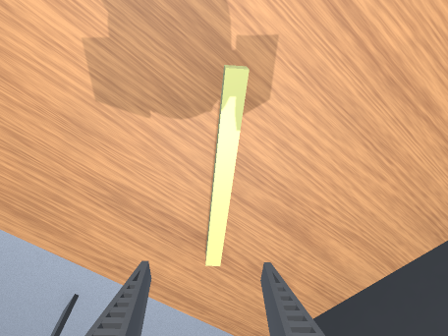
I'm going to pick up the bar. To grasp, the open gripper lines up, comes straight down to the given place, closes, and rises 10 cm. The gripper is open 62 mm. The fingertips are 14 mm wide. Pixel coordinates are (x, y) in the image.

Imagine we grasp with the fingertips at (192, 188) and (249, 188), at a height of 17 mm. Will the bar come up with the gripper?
Yes
